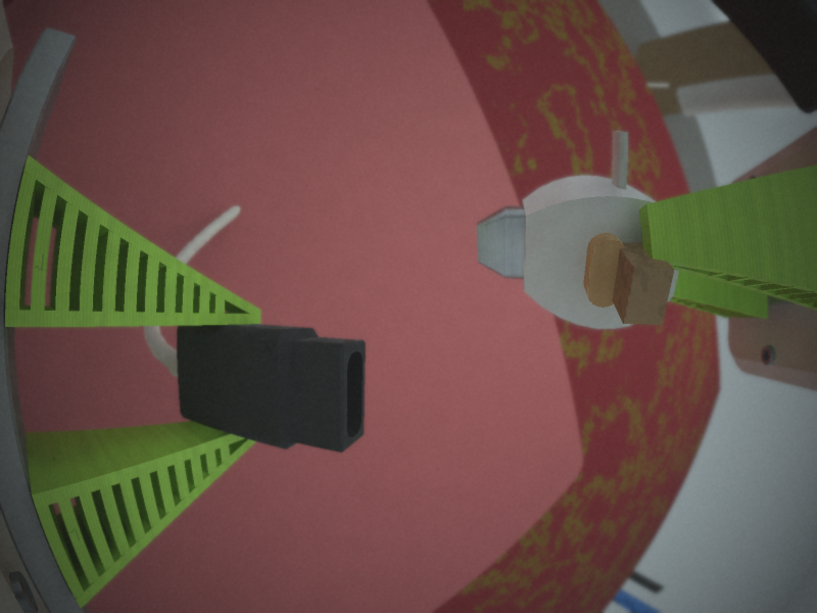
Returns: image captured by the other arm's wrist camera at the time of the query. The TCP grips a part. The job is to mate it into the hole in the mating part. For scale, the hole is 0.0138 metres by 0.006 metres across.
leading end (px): (478, 242)
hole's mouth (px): (354, 395)
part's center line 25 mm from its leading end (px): (623, 246)
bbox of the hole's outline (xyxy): [347, 351, 362, 437]
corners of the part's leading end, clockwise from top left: (477, 220), (479, 259), (478, 264), (476, 224)
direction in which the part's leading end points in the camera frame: [-0.96, -0.03, 0.28]
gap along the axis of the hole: 1.78 cm
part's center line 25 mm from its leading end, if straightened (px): (622, 247)
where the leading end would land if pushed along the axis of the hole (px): (377, 243)
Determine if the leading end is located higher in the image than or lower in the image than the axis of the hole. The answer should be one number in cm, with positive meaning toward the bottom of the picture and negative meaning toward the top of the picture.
-2.55
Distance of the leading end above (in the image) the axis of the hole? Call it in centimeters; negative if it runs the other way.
2.55
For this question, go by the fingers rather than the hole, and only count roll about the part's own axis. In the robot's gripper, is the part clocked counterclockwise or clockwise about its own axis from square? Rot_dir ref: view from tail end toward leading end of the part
counterclockwise
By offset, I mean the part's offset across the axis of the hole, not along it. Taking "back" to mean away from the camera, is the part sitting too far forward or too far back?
too far back
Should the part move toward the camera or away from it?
toward
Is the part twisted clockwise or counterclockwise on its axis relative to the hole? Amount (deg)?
counterclockwise, 31°
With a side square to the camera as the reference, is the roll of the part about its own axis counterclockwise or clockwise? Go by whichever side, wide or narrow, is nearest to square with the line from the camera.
counterclockwise
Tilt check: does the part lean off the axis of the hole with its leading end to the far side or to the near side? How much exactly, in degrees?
far side, 1°
